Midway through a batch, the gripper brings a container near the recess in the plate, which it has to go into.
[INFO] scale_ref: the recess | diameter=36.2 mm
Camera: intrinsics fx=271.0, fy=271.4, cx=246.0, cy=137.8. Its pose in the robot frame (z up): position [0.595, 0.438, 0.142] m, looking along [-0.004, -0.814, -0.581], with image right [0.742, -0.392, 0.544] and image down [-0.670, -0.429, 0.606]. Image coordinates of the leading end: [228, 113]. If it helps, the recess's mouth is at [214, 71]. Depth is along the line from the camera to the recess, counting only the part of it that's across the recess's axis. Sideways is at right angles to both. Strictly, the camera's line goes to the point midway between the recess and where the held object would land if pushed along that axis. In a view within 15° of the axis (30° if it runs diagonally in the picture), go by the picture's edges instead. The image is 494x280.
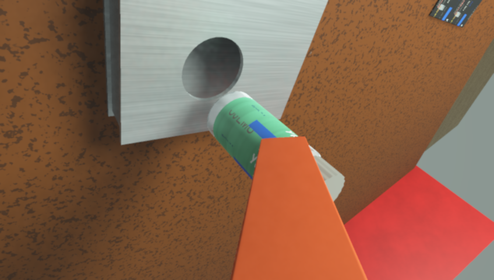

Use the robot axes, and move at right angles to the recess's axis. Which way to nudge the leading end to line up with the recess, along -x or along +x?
+x
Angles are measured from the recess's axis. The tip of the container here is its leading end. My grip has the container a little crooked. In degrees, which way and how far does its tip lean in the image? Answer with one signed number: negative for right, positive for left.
3°
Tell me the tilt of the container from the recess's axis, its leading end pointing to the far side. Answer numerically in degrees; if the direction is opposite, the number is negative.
2
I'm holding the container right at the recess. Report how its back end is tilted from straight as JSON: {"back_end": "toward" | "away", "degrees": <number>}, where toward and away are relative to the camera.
{"back_end": "toward", "degrees": 2}
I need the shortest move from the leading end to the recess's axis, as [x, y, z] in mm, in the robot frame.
[9.2, 17.9, 0.0]
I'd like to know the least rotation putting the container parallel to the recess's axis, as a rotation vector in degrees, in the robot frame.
[2, -3, 0]
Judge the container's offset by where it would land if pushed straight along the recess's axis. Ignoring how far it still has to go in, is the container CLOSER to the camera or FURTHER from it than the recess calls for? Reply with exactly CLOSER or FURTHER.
FURTHER
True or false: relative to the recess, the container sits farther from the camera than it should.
True
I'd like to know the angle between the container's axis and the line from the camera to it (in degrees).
46
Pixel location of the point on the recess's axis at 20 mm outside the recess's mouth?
[234, 90]
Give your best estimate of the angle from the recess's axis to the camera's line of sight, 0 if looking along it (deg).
40
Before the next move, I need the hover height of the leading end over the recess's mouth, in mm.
12.7
